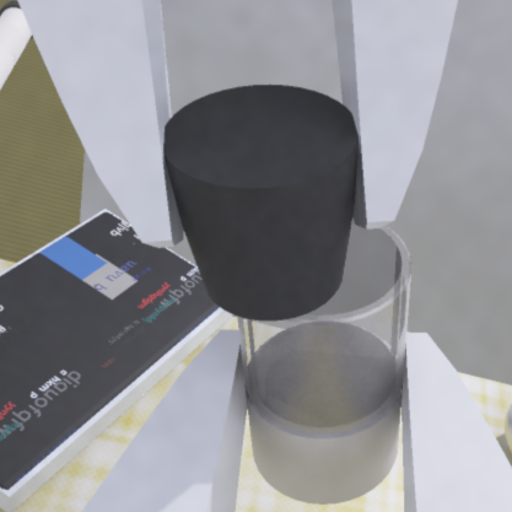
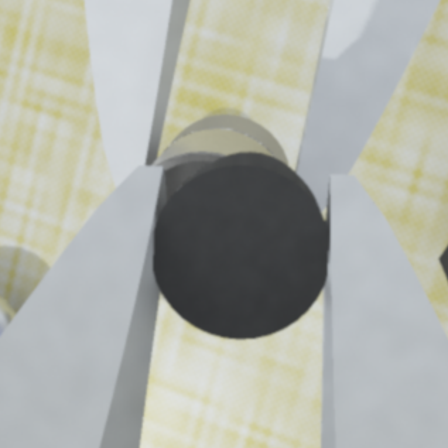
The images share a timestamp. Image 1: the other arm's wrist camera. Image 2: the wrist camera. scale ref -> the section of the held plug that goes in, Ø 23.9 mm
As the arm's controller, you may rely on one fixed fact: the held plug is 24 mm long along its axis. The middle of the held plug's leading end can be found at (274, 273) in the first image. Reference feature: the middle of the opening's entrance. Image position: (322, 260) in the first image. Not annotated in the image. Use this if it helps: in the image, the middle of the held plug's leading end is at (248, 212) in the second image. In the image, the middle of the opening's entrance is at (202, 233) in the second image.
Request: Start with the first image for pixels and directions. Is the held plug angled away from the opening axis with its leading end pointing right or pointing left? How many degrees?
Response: right, 1°
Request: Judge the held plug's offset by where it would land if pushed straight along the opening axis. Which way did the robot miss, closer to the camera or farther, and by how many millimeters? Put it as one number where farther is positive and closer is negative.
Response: -4.9 mm
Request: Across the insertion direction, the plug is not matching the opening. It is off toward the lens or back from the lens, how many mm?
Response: Toward the lens, 4.9 mm.
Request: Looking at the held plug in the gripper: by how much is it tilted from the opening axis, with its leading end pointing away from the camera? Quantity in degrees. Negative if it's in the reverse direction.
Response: 0
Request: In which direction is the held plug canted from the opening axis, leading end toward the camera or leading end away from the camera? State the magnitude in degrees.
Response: 0°
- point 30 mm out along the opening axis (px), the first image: (319, 84)
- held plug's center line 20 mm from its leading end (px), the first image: (263, 158)
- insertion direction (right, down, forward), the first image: [-0.03, 0.75, 0.66]
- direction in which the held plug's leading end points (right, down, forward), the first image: [-0.01, 0.75, 0.66]
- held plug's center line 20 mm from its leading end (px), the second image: (242, 245)
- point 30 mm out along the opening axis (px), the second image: (178, 290)
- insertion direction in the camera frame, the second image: [-0.01, -0.15, 0.99]
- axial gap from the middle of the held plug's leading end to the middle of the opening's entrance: 2.0 mm
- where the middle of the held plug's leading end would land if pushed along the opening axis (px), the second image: (249, 209)
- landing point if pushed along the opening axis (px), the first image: (274, 283)
